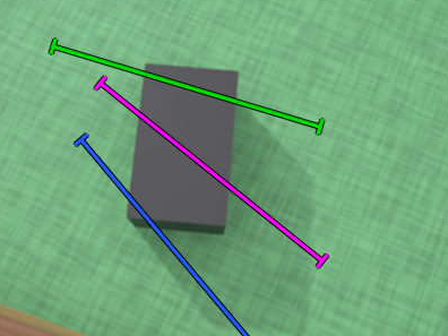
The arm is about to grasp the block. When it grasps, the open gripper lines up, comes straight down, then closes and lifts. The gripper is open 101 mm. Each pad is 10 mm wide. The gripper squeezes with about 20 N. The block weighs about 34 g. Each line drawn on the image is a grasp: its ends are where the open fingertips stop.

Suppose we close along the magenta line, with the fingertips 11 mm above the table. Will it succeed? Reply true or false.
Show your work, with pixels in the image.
Open fingertips: [100, 83] and [322, 260]
Way in: clear.
The fingers overlap it by 11 mm from their tips.
Width at the pads: 41 mm
Once gripped, the pads press on it about 15° from head-on.
Weight: about 34 g
Center of mass: [185, 151], 0 mm horizontally from the middle of where it's gripped
The pads can hold that.
Answer: true
